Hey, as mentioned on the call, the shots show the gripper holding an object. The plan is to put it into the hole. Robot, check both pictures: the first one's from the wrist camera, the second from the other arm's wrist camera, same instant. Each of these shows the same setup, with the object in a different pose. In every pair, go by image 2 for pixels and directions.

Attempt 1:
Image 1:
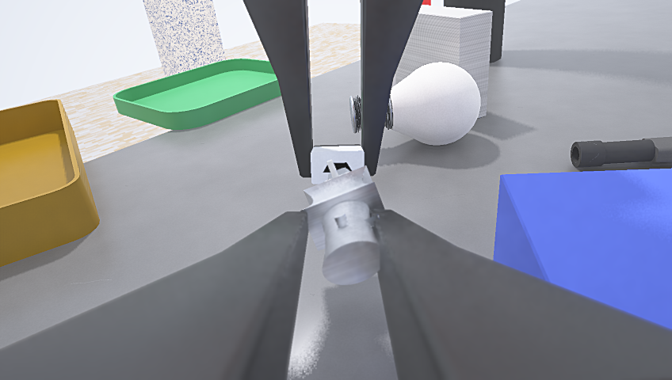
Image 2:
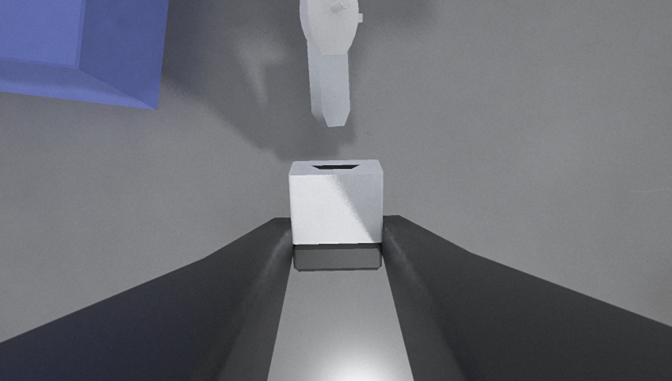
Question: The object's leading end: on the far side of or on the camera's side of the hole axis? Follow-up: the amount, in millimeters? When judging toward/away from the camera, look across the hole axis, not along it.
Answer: Far side, 0.2 mm
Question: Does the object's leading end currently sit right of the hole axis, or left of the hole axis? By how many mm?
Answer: 0.0 mm
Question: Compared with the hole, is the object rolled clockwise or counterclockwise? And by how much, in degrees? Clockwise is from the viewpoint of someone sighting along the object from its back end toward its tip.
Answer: Counterclockwise, 20°
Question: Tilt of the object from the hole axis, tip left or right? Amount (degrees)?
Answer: Right, 2°
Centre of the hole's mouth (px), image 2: x=335, y=167
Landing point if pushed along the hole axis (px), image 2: x=335, y=166

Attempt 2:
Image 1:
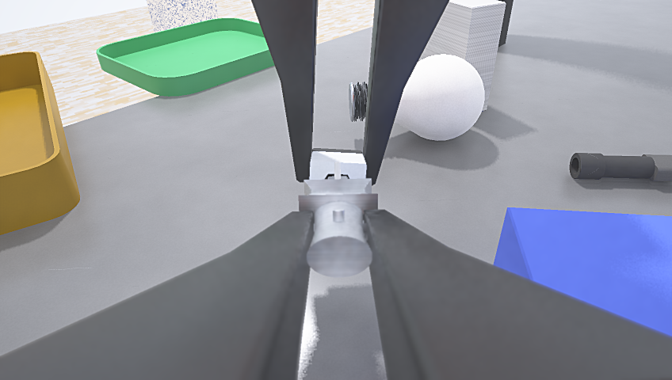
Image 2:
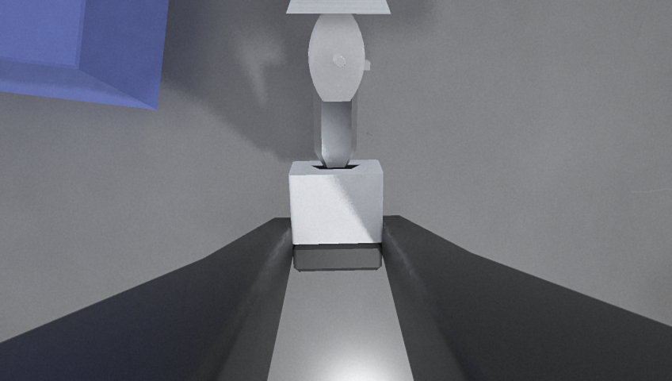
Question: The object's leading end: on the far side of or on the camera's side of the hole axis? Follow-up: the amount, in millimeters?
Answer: Camera's side, 0.4 mm
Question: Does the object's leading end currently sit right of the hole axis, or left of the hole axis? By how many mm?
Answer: 0.0 mm
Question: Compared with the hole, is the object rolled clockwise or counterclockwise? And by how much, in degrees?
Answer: Counterclockwise, 5°
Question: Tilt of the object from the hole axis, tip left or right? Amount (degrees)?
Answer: Left, 1°
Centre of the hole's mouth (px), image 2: x=335, y=167
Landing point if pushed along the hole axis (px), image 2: x=335, y=167

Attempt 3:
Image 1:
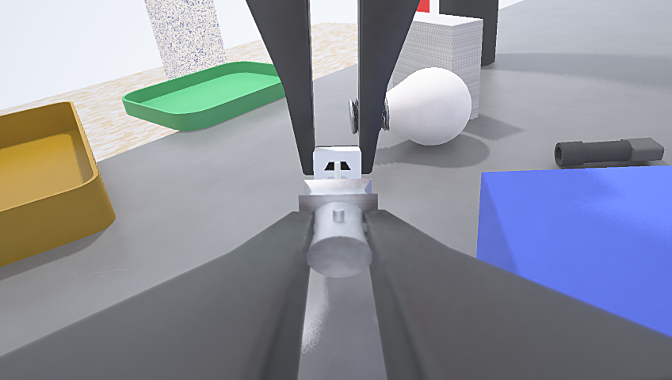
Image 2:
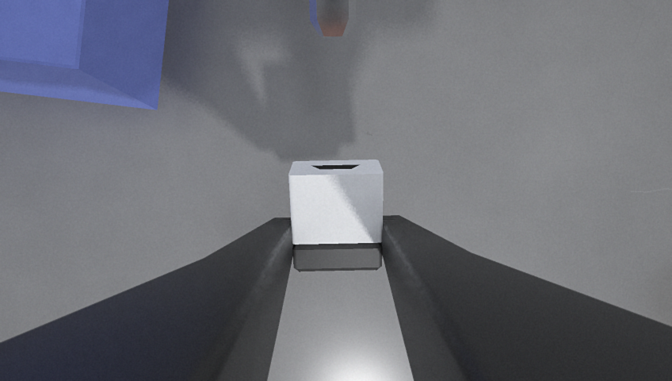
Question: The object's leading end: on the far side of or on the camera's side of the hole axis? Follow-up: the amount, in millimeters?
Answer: 0.0 mm
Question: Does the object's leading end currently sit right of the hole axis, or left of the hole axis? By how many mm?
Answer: 0.0 mm
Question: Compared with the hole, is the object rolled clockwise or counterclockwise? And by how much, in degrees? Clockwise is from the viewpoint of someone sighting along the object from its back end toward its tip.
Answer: 0°
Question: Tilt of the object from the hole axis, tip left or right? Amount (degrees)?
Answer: 0°
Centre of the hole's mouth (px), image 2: x=335, y=167
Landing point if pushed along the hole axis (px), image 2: x=335, y=167

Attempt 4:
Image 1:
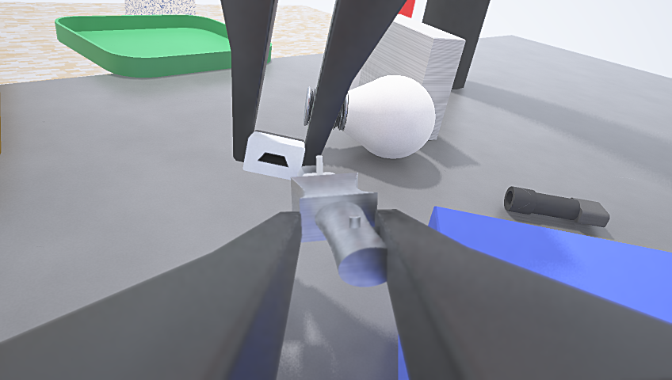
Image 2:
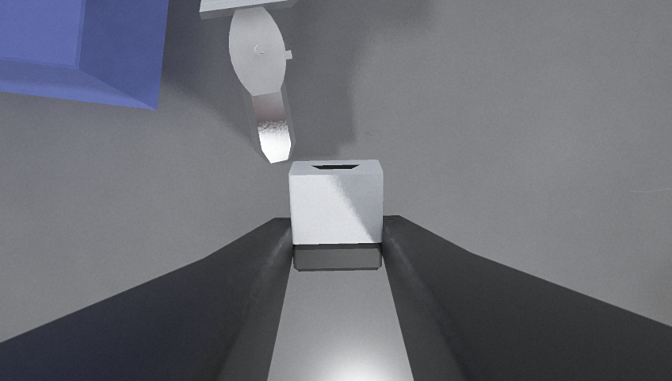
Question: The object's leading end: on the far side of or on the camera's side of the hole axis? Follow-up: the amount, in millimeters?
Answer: Far side, 1.0 mm
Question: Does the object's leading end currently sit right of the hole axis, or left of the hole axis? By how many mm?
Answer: Left, 13.0 mm
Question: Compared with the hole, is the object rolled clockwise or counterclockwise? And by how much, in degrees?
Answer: Counterclockwise, 14°
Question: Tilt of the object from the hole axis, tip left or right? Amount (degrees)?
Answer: Right, 8°
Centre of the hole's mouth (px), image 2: x=335, y=167
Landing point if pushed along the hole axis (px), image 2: x=279, y=168

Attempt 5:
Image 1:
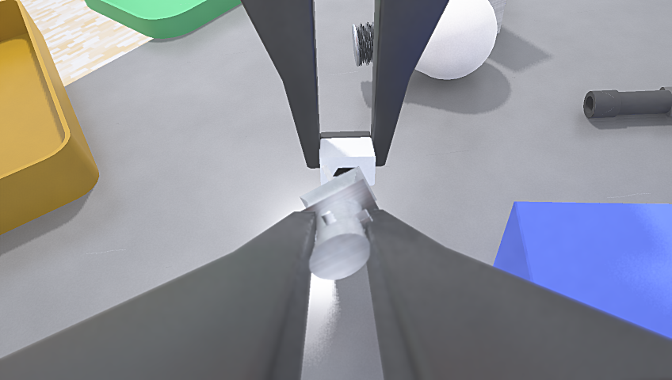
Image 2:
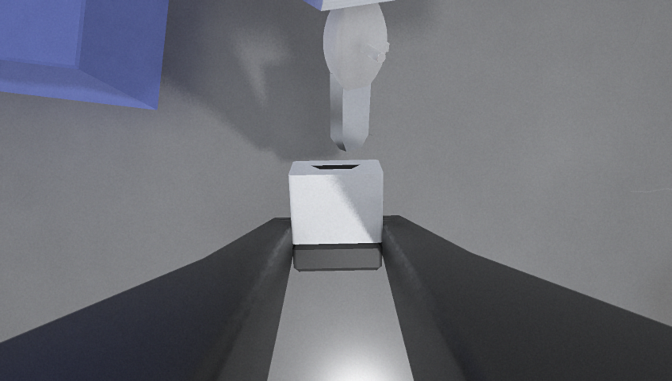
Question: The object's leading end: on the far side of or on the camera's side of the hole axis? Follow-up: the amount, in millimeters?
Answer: Far side, 0.2 mm
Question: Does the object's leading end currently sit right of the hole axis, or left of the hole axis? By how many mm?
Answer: Right, 3.9 mm
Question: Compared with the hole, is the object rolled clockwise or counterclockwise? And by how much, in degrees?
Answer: Counterclockwise, 27°
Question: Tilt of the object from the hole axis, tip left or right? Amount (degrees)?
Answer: Left, 1°
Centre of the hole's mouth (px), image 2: x=335, y=167
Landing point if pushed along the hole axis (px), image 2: x=352, y=166

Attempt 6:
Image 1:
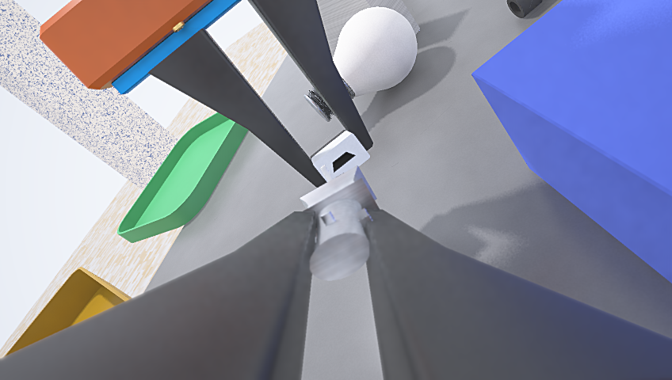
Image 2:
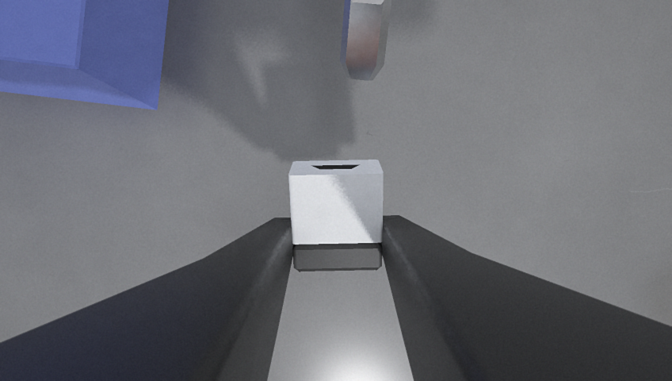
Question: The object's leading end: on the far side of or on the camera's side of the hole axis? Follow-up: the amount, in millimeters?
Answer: Far side, 0.6 mm
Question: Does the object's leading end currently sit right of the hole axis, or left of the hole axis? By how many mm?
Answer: Right, 5.6 mm
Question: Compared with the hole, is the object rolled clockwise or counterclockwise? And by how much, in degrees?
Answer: Clockwise, 8°
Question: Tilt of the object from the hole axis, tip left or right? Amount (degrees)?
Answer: Left, 6°
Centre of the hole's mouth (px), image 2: x=335, y=167
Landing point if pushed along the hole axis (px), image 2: x=360, y=166
